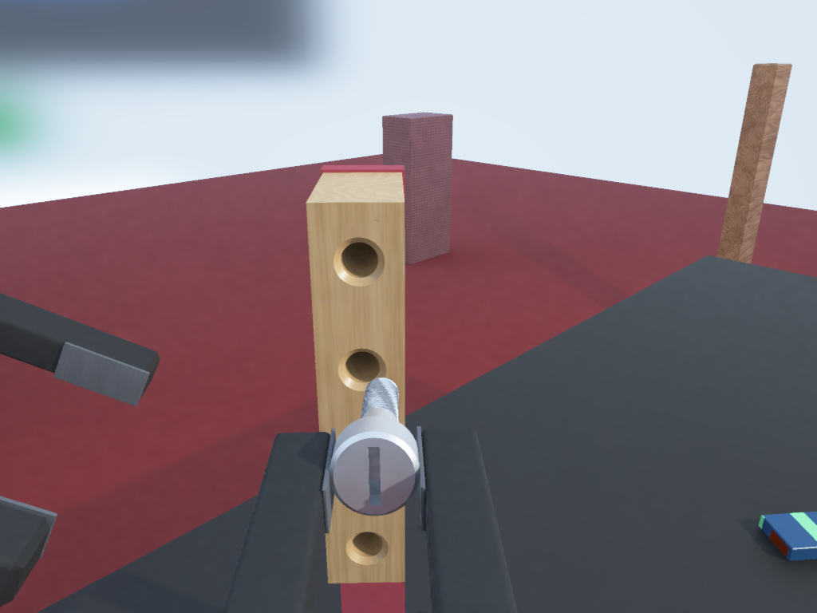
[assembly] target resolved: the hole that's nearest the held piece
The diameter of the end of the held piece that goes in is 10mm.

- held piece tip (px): (381, 393)
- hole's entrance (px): (362, 370)
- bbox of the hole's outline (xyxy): [344, 354, 379, 385]
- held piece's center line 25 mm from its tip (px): (378, 425)
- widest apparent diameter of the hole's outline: 35 px
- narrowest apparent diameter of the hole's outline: 31 px
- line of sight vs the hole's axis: 27.5 degrees
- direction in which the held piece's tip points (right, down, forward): [-0.01, -0.19, 0.98]
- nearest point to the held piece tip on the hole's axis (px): (359, 396)
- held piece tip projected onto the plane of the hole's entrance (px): (382, 366)

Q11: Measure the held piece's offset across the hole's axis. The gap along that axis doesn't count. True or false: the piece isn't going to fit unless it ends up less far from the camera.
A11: False

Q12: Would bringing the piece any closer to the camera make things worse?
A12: Yes

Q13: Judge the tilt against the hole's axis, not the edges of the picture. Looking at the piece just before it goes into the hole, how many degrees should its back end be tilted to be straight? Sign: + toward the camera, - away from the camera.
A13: -10.8°

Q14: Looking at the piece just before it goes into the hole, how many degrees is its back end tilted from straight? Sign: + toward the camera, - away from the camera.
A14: +10.8°

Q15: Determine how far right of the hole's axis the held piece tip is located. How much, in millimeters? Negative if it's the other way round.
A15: 6.3

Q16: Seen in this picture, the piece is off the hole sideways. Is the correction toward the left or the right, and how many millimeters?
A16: Toward the left, 6.3 mm

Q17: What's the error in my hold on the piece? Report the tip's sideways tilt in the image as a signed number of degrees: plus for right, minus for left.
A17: 1.6°
